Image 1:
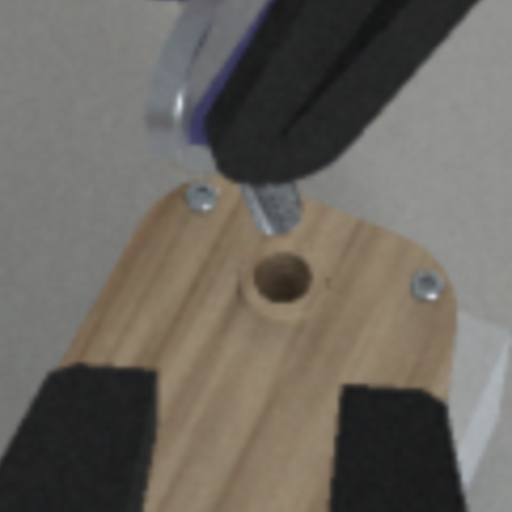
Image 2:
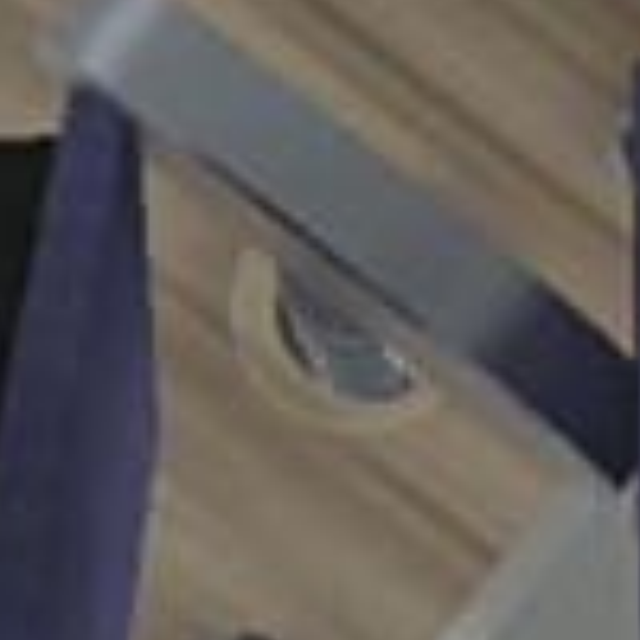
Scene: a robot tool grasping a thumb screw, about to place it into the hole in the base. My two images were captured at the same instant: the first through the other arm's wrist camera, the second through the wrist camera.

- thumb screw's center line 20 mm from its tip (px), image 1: (242, 122)
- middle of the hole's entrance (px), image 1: (282, 277)
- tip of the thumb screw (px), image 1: (278, 214)
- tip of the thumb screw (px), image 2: (375, 331)
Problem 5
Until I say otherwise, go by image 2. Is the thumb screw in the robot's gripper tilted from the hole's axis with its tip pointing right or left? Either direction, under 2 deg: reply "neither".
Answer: neither
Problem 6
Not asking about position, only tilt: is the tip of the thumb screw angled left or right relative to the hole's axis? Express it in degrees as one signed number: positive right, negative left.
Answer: -1.3
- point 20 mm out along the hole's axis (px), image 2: (327, 349)
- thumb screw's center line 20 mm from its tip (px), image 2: (361, 274)
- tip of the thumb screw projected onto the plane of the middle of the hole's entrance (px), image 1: (279, 267)
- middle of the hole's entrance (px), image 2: (355, 307)
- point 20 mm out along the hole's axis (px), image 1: (281, 188)
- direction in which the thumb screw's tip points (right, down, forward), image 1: [0.13, 0.49, 0.86]
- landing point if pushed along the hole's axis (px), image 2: (388, 307)
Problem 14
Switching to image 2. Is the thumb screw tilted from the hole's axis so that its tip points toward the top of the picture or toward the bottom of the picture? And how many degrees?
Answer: 10.6 deg down
